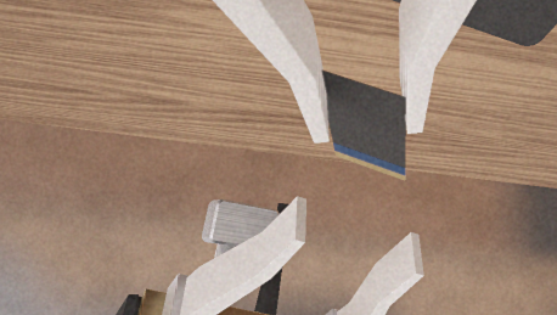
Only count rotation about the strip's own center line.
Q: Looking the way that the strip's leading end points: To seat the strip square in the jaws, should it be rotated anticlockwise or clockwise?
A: anticlockwise
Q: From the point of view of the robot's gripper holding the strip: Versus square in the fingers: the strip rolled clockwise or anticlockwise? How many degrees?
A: clockwise, 28 deg
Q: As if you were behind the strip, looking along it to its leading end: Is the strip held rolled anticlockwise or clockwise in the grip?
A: clockwise
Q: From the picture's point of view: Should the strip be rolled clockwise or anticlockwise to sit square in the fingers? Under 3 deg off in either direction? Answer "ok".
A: anticlockwise
